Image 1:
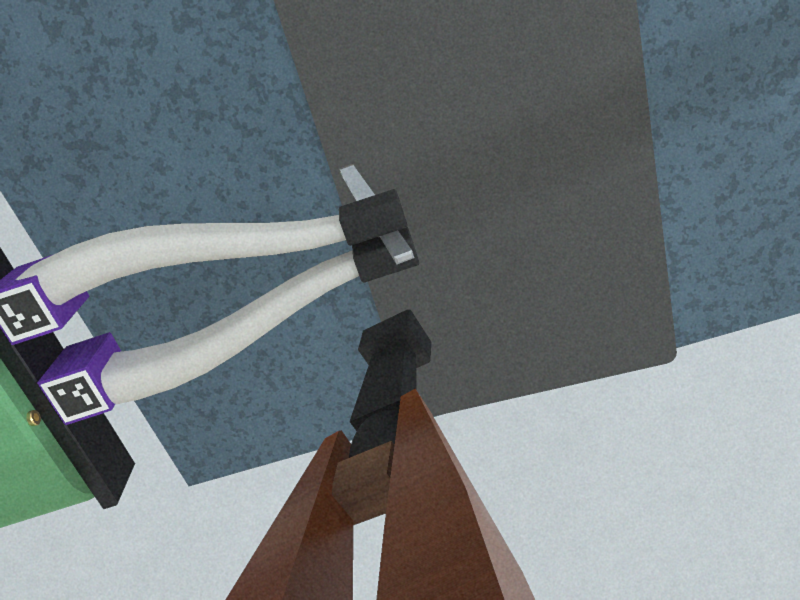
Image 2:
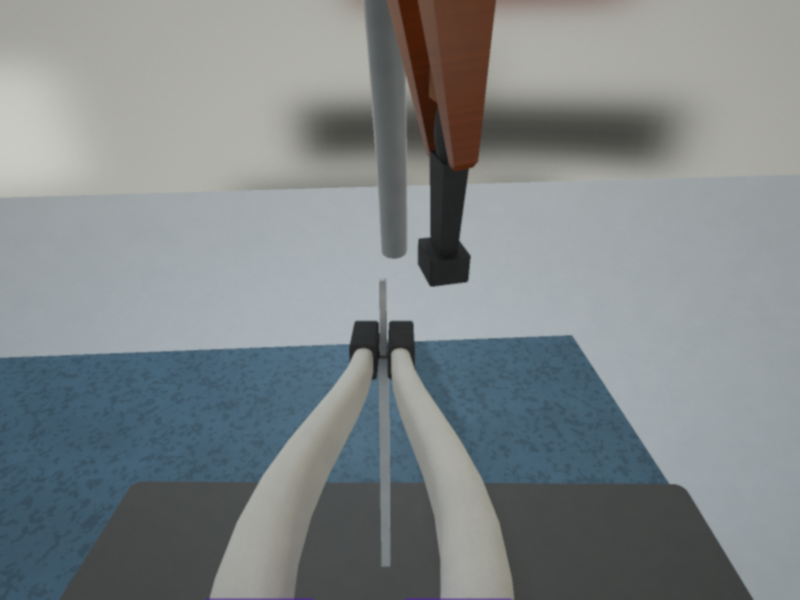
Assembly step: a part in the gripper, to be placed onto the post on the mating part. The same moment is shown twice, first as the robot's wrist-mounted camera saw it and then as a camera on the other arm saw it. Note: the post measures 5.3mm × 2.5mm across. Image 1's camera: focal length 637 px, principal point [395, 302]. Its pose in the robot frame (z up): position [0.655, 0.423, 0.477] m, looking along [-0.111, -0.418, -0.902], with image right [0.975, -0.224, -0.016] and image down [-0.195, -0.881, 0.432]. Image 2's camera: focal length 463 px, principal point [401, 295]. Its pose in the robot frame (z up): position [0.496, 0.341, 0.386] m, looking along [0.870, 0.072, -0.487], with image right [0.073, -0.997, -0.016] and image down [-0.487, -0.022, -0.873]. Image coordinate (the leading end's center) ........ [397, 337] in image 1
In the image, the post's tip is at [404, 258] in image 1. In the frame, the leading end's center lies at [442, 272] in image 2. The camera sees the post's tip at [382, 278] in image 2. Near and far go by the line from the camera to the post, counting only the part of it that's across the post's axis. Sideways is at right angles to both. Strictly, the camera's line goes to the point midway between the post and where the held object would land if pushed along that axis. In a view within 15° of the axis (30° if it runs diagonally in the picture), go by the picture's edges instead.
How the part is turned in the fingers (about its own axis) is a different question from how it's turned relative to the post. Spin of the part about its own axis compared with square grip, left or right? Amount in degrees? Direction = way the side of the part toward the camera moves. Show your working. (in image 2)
Across its leading end, its midline runs from [422, 275] to [460, 270]
Square in the fingers, that would run from [423, 275] to [460, 270]
So it's rolled about 1° left
Answer: Left, 1 degree
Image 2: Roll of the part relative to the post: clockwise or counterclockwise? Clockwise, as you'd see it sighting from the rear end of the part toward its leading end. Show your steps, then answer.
Across its leading end, its midline runs from [422, 275] to [460, 270]
Matched to the post, that would run from [422, 272] to [462, 272]
So it's rolled about 13° counterclockwise
Answer: Counterclockwise
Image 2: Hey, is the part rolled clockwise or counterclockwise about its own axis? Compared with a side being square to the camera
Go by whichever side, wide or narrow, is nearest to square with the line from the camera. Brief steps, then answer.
Across its leading end, its midline runs from [422, 275] to [460, 270]
Square to the camera, that would run from [422, 271] to [462, 273]
So it's rolled about 19° counterclockwise
Answer: Counterclockwise
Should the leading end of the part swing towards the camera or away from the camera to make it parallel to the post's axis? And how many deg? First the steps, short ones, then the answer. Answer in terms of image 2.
If it were straight, the part would be seen about 76° from end-on
It's seen about 59° from end-on
Its rear end leans 76 - 59 = 17° towards the camera, so its leading end points away from the camera
Answer: Towards, 17 degrees
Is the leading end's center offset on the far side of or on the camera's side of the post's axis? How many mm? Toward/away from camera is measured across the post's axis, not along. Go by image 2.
Camera's side, 9.0 mm
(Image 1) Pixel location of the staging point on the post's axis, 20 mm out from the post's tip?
[421, 283]
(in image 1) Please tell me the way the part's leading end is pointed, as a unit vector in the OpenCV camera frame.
[0.09, -0.47, 0.88]
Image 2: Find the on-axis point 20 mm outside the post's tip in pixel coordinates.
[381, 221]
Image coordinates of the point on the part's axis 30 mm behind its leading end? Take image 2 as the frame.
[447, 184]
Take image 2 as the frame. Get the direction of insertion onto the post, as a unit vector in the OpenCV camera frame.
[0.00, 0.96, 0.29]
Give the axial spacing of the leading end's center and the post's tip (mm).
4.6 mm
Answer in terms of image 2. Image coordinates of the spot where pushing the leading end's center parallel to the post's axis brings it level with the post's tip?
[441, 286]
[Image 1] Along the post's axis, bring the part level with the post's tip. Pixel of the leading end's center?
[394, 330]
